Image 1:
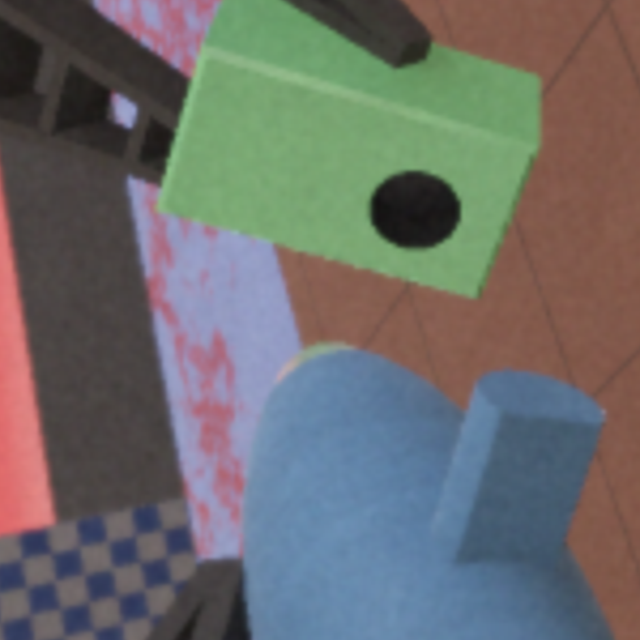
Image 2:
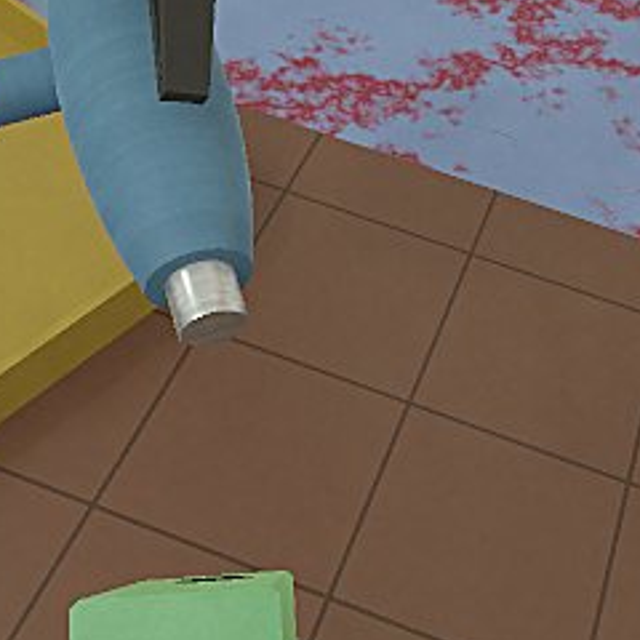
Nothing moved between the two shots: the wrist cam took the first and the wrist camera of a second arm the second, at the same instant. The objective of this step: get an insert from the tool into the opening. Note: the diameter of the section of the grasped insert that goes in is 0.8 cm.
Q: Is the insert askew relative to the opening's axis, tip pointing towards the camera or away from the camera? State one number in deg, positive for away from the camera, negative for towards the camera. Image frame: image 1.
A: 11
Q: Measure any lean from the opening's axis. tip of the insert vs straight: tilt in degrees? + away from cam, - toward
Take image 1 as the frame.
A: +11°
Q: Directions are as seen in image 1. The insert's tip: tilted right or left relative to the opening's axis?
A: left
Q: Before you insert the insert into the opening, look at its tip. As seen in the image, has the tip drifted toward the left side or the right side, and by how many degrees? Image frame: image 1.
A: The left side, 16 degrees
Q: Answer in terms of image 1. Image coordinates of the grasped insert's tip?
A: (324, 385)
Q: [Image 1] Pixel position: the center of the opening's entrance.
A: (414, 210)
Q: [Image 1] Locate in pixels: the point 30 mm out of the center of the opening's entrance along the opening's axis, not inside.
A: (390, 404)
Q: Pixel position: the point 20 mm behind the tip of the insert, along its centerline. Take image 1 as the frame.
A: (379, 517)
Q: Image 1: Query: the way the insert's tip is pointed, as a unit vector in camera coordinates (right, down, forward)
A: [-0.39, -0.32, 0.87]
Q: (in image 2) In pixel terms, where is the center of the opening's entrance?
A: (215, 578)
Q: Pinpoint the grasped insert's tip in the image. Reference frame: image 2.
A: (213, 328)
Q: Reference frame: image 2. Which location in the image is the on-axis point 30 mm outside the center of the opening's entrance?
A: (201, 315)
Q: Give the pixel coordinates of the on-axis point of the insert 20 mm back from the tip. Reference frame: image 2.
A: (170, 181)
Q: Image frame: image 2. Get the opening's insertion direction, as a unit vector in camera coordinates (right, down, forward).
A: [0.07, 0.99, -0.13]
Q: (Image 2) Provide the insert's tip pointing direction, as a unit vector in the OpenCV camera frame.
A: [0.30, 0.89, -0.35]
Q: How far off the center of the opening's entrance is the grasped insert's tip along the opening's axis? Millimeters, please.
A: 27.3 mm
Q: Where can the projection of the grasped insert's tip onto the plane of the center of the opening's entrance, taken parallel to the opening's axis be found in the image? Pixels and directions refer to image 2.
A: (227, 580)
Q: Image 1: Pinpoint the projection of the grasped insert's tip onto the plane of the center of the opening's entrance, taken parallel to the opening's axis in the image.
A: (357, 212)
